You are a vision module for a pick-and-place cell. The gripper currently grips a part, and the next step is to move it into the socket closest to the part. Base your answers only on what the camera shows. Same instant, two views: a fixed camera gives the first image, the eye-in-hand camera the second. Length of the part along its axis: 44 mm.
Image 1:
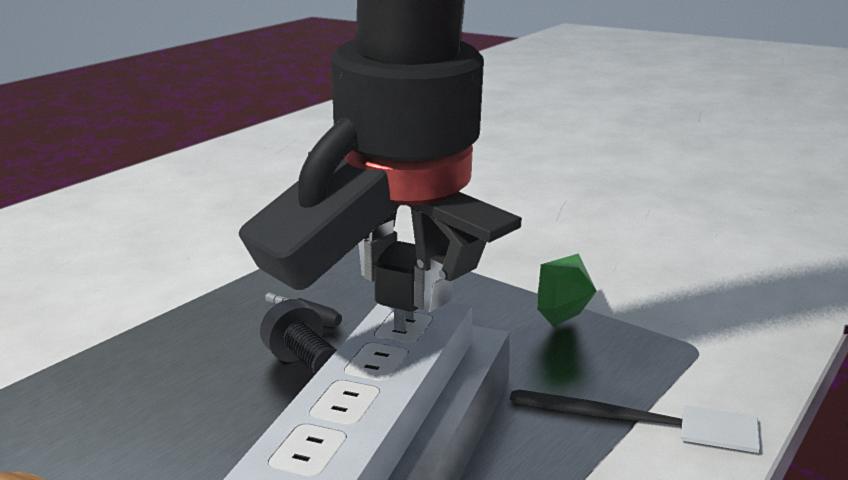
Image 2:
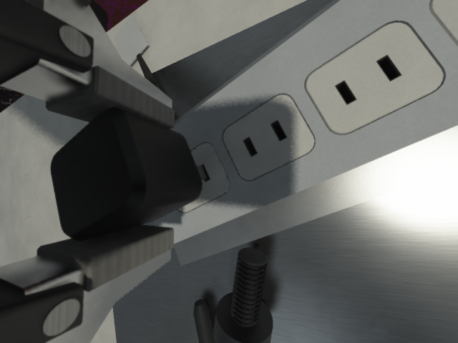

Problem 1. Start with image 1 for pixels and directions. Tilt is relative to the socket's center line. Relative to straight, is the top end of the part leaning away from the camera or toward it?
It leans 3.4 degrees toward the camera.
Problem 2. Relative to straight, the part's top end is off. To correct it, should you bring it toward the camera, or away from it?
away
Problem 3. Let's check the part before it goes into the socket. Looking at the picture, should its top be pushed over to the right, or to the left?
Left
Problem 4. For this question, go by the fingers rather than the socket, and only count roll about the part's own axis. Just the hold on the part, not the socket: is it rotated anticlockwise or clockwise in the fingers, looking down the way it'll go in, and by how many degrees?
Anticlockwise, 24.0°
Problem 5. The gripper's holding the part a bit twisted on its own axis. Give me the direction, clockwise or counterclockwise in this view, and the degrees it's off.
Counterclockwise, 24.0°
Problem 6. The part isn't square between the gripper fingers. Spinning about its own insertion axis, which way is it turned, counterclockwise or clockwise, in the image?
counterclockwise
